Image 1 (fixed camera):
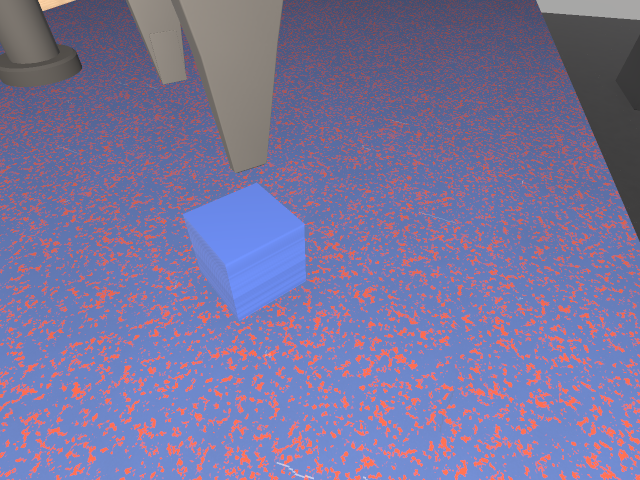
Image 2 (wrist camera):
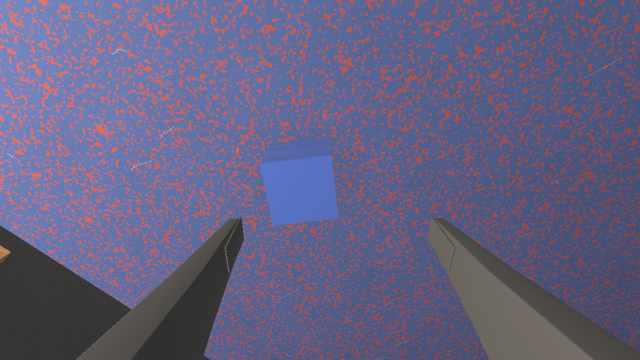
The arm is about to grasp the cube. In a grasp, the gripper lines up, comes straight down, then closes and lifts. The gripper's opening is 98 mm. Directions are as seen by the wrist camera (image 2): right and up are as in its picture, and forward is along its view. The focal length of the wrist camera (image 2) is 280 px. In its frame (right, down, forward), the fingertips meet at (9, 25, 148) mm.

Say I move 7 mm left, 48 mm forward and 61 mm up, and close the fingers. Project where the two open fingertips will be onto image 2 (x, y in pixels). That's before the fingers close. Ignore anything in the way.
(251, 128) and (392, 128)

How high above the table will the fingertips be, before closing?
32 mm

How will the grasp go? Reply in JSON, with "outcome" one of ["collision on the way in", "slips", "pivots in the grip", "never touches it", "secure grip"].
{"outcome": "never touches it"}

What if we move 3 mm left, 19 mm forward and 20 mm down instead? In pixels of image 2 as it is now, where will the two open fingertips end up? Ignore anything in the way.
(247, 256) and (412, 256)

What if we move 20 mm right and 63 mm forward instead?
(293, 214) and (423, 213)

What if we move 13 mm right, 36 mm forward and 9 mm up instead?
(278, 205) and (427, 204)

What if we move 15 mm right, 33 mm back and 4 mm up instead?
(256, 233) and (496, 232)

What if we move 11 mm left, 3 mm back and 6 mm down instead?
(220, 241) and (410, 241)

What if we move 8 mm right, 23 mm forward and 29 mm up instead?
(266, 173) and (427, 173)

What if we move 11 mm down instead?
(242, 249) and (429, 249)

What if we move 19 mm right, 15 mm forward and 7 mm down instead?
(283, 235) and (451, 235)
